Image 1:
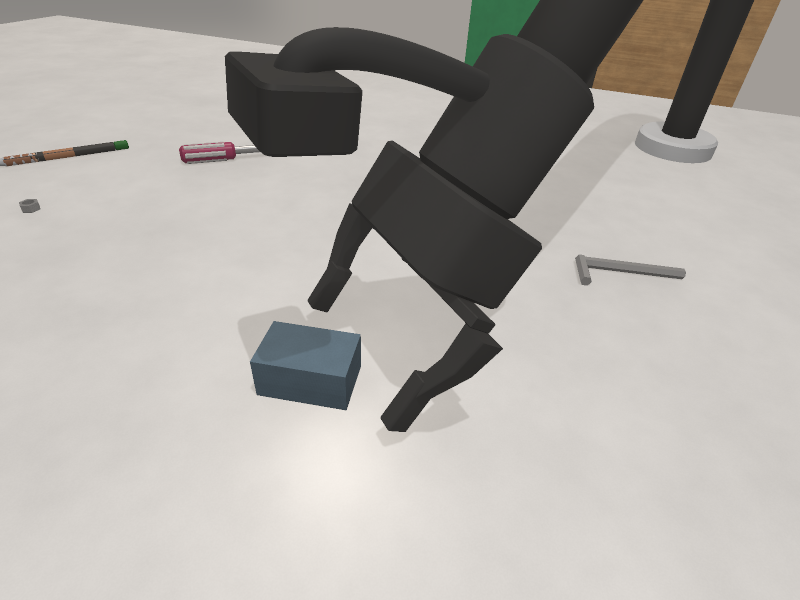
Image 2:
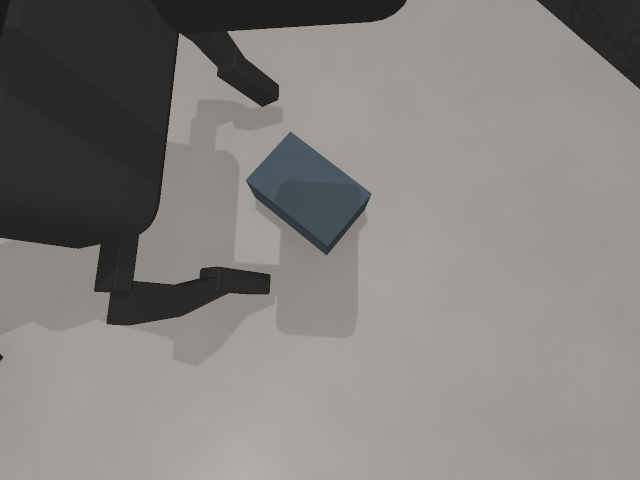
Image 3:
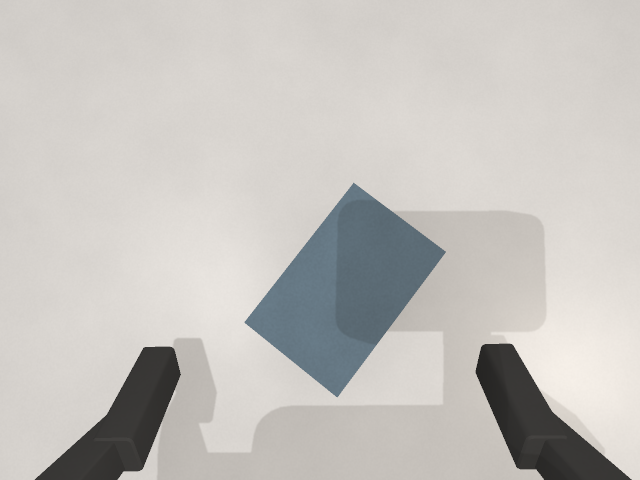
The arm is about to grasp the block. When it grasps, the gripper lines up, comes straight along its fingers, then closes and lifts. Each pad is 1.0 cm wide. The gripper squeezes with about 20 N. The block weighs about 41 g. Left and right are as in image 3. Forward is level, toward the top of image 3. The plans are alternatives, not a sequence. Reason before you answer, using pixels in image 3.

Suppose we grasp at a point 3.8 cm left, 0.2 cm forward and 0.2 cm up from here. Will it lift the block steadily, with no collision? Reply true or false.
Open fingertips: [54, 354] and [356, 352]
Their height above the table: 1.5 cm
Way in: a finger hits the block at [361, 362].
Answer: false

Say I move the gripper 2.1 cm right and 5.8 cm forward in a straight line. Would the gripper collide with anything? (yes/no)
Path of the gripper's tip: [327, 359] to [390, 180]
Height above the table: 1.3 cm to 1.3 cm
Nothing is in the way.
Answer: no
